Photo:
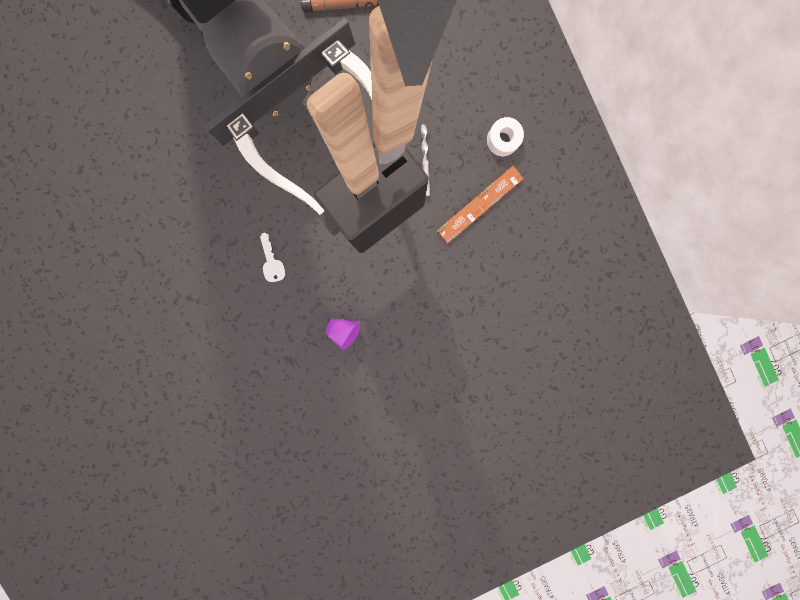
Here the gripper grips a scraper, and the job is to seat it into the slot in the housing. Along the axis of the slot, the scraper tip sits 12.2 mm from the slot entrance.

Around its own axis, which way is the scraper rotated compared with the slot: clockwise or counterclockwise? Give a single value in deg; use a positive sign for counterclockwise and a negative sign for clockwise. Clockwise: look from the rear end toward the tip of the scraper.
-10
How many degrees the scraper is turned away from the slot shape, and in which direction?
10° clockwise
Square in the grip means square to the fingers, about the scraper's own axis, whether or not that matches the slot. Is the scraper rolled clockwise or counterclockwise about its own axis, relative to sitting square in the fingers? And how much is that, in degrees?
counterclockwise, 25°
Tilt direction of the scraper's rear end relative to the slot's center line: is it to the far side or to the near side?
near side
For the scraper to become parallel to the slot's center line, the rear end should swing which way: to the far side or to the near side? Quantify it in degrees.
far side, 6°
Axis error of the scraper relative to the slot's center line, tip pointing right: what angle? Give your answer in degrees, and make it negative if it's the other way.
-4
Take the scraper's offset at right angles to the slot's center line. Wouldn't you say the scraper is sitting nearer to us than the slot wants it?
Yes
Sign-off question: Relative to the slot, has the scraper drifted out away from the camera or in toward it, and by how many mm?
In toward the camera, 1.1 mm
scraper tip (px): [390, 160]
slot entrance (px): [394, 167]
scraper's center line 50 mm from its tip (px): [394, 122]
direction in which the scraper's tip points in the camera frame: [-0.06, -0.07, 1.00]
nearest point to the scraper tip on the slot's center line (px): [393, 158]
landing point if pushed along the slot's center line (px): [391, 169]
